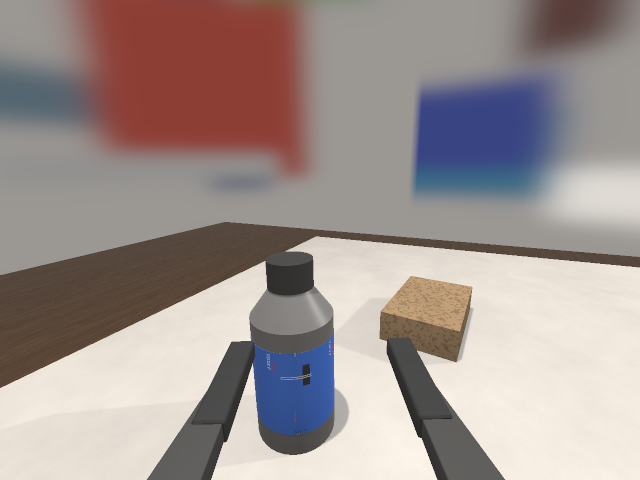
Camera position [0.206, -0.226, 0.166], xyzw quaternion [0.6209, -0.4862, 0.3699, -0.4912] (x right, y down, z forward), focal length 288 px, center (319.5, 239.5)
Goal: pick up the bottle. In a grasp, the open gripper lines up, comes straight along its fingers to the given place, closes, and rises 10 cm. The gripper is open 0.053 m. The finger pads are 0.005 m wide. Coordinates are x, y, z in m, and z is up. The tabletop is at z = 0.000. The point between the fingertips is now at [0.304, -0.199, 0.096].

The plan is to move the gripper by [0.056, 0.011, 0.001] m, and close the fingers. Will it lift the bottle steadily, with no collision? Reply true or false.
false

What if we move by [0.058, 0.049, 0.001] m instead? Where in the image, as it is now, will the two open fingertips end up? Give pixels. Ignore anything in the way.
[226, 281] and [310, 279]

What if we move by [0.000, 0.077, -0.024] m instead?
[115, 369] and [223, 367]
